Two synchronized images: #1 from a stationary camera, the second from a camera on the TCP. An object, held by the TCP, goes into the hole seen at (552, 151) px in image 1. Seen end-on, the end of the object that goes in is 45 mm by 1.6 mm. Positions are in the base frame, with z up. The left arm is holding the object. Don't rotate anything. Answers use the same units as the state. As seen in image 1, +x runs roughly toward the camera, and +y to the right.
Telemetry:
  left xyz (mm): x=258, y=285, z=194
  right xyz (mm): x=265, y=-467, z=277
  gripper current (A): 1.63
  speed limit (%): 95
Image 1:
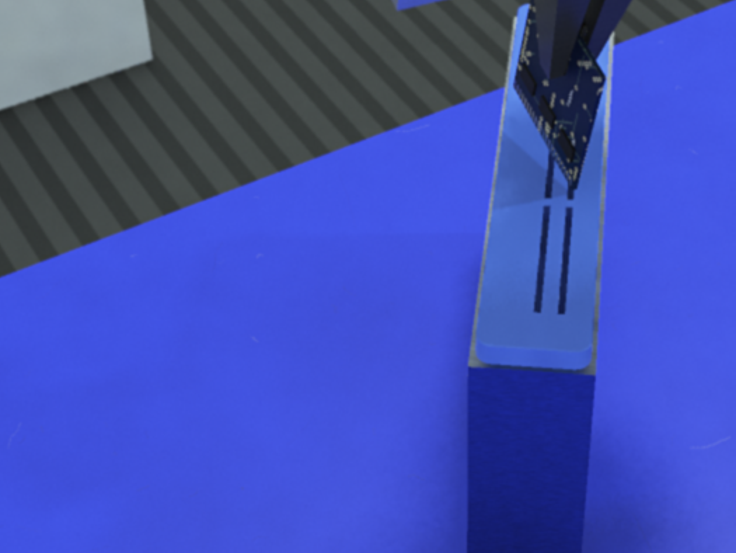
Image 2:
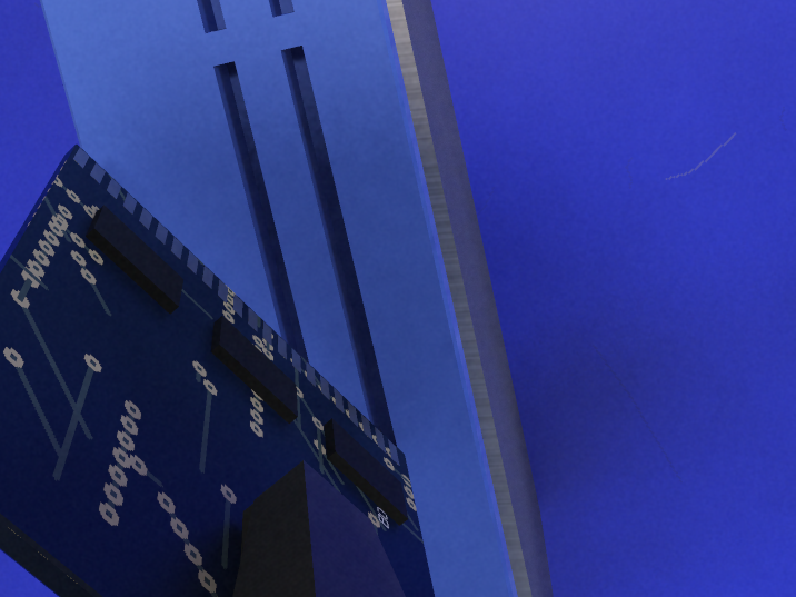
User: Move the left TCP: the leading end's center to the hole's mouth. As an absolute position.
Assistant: x=258, y=288, z=188
